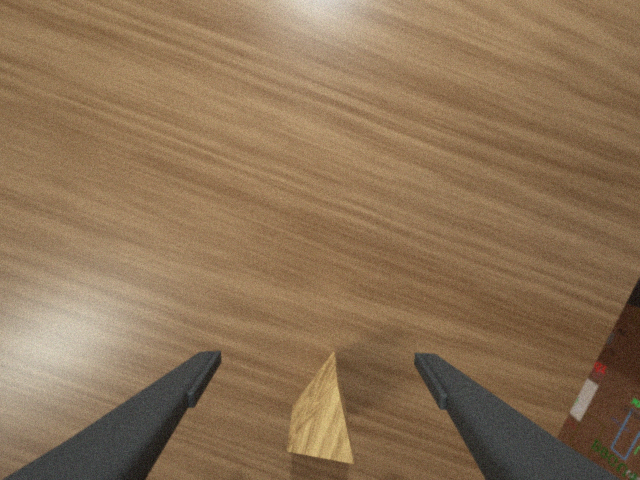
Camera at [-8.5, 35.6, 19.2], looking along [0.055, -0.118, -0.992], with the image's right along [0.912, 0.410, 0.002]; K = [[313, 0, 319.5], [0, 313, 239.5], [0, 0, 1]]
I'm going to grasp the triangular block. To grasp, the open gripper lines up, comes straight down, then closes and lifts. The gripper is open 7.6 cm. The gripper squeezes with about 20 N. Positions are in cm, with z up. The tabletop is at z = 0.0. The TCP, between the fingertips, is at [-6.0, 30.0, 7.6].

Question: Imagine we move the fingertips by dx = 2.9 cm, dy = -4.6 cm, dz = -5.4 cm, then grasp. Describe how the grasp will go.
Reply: It's held firmly, and lifts cleanly.

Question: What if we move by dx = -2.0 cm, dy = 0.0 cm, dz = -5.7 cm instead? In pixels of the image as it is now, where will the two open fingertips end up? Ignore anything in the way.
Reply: [219, 293] and [353, 294]

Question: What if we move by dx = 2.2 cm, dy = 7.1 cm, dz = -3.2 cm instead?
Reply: [341, 210] and [502, 212]

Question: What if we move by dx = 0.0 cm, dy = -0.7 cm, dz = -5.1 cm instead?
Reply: [245, 321] and [381, 322]
